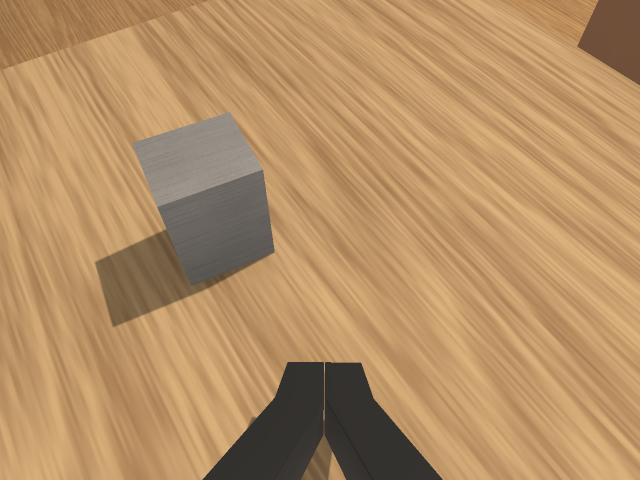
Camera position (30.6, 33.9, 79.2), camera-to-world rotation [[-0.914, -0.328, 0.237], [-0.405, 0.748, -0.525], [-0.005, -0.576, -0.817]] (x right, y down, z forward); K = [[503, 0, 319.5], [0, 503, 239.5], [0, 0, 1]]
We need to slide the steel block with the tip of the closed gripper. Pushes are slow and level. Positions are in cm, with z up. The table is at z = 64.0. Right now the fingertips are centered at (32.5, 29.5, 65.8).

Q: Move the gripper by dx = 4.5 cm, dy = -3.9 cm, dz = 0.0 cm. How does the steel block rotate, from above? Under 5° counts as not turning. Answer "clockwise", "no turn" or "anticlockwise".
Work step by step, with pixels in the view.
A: The push goes from (324, 379) to (247, 221).
In the view, it goes mostly up.
The center of mass is at (209, 202). Projected to the push's height, it's at (211, 210).
The push's line passes right of the center of mass.
Pushing up, right of the center of mass, turns it counterclockwise.
Answer: anticlockwise
